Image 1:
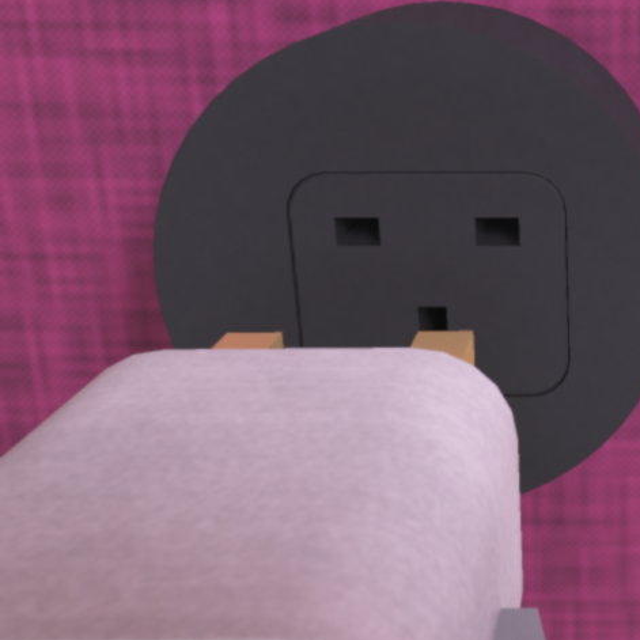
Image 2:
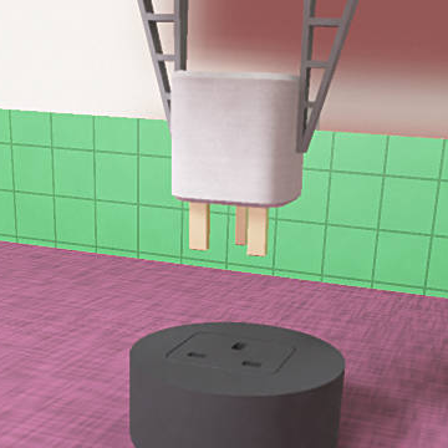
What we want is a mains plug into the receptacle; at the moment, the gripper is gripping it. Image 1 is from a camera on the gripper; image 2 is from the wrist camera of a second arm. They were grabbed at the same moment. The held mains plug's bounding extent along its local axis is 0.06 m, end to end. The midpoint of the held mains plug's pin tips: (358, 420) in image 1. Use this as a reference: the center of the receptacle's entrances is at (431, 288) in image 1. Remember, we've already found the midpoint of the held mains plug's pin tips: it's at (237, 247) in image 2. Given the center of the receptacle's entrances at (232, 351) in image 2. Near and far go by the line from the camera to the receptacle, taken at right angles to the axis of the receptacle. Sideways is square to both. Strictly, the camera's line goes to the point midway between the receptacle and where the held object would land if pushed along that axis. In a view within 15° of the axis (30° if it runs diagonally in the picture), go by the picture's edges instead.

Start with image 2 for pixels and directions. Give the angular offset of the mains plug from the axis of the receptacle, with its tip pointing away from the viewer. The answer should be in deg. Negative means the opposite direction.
+1

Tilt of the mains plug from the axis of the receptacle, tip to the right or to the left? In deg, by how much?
Right, 1 degree

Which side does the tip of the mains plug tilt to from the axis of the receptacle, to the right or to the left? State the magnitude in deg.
Right, 1 degree

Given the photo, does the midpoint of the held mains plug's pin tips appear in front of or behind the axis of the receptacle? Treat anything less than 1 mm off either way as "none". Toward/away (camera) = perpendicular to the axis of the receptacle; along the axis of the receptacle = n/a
none

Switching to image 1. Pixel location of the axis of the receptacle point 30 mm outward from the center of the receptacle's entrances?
(381, 376)

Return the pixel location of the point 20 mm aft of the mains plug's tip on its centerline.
(303, 520)

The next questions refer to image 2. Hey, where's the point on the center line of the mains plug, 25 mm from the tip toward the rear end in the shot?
(238, 178)

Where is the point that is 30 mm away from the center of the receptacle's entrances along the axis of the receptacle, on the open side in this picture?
(236, 276)

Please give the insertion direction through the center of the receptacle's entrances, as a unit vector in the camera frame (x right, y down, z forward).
[-0.06, 0.95, 0.32]

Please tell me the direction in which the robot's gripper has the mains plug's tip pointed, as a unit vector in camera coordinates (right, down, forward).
[-0.03, 0.94, 0.33]

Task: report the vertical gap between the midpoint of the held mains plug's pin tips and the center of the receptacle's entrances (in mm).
41.1 mm

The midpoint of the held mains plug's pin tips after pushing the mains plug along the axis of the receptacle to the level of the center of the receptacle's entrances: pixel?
(232, 351)

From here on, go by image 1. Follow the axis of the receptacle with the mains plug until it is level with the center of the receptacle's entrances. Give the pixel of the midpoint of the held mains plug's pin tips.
(432, 288)
